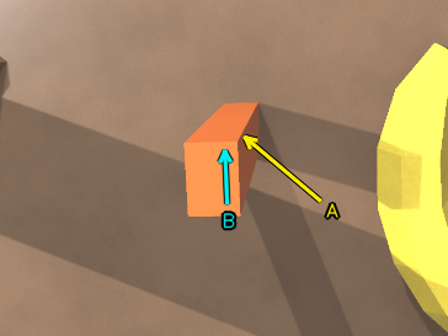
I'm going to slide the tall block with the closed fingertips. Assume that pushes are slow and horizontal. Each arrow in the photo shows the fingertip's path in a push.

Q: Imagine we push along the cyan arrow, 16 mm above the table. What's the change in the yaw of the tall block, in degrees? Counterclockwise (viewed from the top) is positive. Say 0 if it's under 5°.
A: -8
